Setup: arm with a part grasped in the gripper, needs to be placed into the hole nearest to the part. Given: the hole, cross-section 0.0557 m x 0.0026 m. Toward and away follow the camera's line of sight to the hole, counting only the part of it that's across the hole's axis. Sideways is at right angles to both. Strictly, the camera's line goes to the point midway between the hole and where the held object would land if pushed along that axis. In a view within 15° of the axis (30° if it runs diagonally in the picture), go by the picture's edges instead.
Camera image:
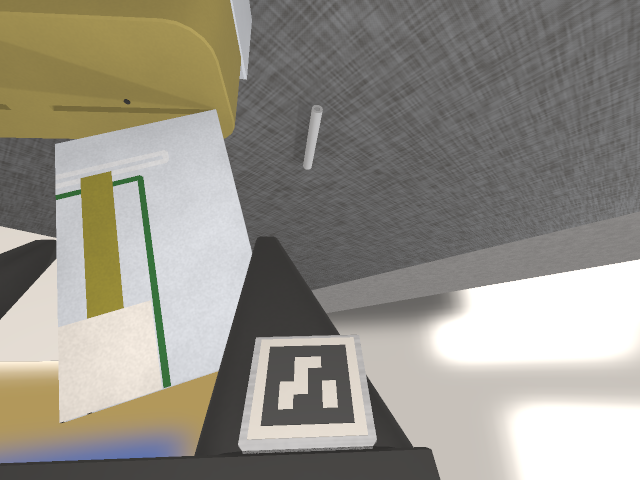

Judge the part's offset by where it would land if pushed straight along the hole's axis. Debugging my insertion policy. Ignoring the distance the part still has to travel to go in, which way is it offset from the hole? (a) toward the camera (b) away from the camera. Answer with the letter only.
a
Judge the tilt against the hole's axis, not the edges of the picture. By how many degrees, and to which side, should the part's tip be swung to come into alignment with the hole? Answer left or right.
13.7 degrees, right
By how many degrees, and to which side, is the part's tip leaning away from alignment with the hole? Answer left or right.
13.7 degrees, left
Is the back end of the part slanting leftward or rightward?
It slants rightward.
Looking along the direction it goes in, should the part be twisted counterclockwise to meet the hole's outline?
No.
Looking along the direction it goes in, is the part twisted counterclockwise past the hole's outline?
Yes.
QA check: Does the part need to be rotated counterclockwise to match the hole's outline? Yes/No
No
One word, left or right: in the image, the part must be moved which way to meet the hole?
left
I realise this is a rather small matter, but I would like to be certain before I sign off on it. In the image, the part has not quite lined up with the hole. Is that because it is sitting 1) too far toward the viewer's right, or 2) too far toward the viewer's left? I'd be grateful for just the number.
1
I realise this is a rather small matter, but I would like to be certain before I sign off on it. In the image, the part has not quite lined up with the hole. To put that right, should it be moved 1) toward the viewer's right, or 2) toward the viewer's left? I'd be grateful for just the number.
2
